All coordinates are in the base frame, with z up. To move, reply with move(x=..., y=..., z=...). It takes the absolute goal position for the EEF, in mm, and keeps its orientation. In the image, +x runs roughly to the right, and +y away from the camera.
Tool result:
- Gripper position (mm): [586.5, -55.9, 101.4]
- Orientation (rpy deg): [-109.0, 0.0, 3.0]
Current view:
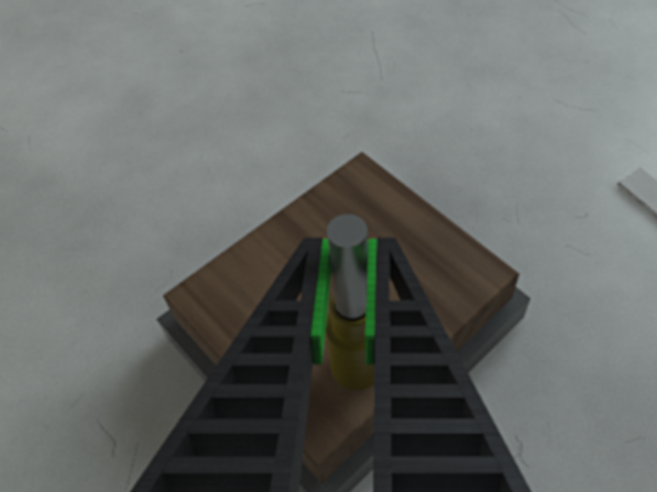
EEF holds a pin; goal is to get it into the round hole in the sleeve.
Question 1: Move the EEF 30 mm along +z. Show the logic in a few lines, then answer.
Now at [586.5, -55.9, 101.4]
Move by [0.0, 0.0, 30.0]
x: 586.5 + 0.0 = 586.5
y: -55.9 + 0.0 = -55.9
z: 101.4 + 30.0 = 131.4
Answer: move(x=586.5, y=-55.9, z=131.4)
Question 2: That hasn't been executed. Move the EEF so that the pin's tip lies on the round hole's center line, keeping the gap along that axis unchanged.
move(x=586.5, y=-55.8, z=101.4)
